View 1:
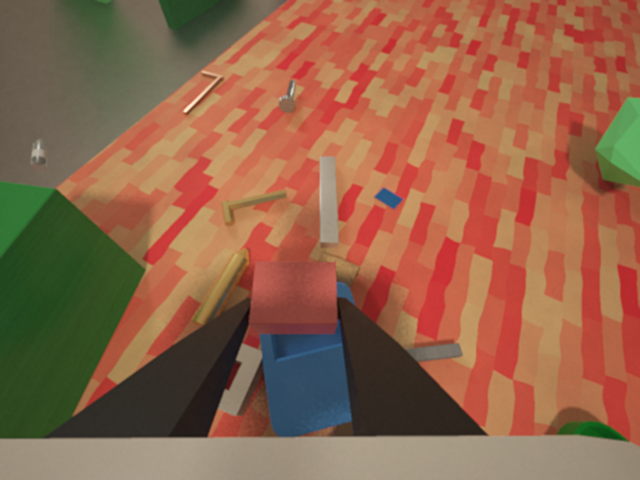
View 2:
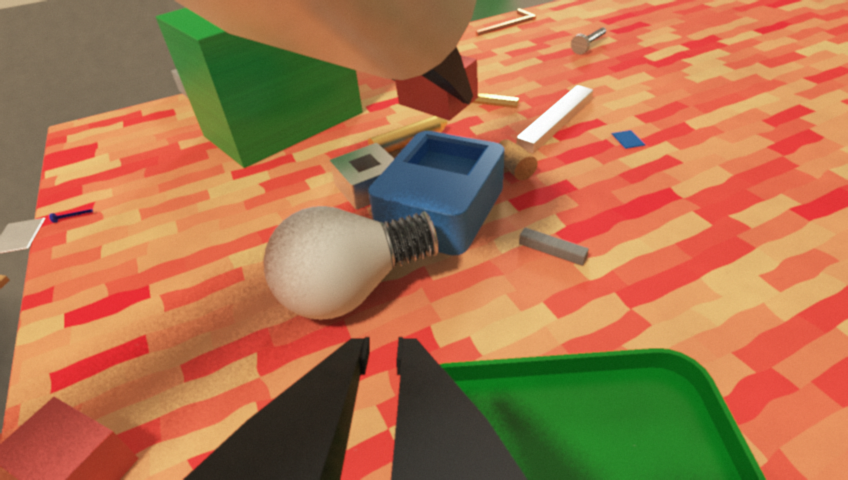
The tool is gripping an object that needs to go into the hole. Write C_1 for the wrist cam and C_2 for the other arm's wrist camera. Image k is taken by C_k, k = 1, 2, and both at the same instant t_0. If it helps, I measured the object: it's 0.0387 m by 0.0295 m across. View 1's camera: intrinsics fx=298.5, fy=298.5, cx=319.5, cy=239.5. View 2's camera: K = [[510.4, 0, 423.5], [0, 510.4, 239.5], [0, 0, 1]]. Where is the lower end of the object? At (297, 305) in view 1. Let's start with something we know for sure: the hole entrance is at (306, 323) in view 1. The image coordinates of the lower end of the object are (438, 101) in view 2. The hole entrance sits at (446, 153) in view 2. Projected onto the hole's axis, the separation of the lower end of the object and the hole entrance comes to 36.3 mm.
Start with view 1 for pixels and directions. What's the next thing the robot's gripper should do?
Tilt the object's upper end 4° further from the camera, pivoting on its bottom. Roll it 13° anticlockwise, as seen from its upper end. Shift the object 4 mm to the right. Then guide it straight in.
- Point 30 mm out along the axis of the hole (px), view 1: (304, 308)
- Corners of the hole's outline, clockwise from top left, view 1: (269, 306), (331, 292), (344, 341), (277, 358)
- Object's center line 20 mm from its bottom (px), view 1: (295, 294)
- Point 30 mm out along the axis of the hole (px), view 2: (444, 111)
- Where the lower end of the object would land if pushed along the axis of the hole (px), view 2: (440, 152)
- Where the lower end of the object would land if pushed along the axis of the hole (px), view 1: (300, 324)
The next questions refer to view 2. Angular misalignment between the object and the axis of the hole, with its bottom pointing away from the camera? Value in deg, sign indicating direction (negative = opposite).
3
